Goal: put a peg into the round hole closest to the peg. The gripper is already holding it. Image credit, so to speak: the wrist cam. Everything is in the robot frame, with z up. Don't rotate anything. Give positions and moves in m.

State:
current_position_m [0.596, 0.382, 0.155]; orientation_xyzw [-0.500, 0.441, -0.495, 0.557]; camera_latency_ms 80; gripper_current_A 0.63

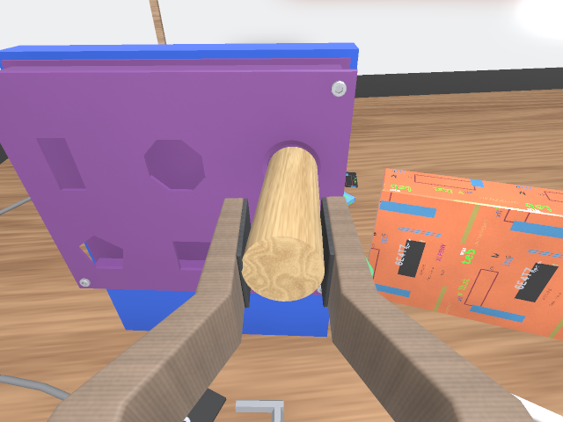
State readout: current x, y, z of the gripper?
[0.596, 0.382, 0.155]
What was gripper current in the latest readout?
0.63 A
